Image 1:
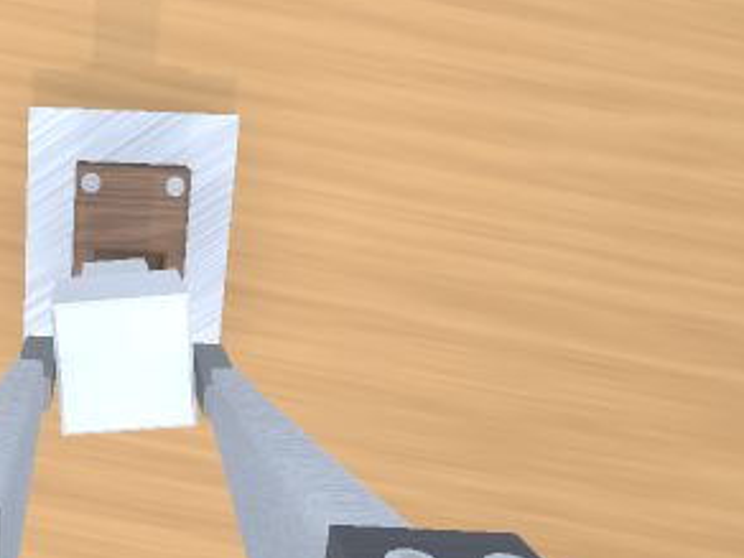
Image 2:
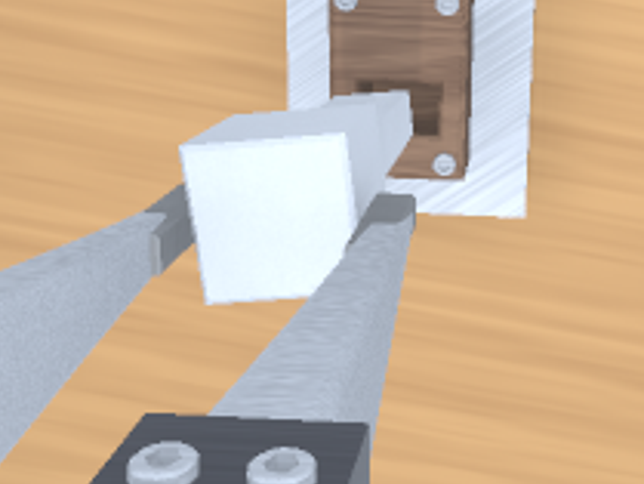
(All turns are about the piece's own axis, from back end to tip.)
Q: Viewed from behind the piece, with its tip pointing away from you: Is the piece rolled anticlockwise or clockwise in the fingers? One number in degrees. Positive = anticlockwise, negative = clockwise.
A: 7
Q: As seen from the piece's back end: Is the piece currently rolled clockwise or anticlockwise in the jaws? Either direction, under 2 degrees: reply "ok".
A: anticlockwise
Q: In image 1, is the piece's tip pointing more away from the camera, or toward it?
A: away
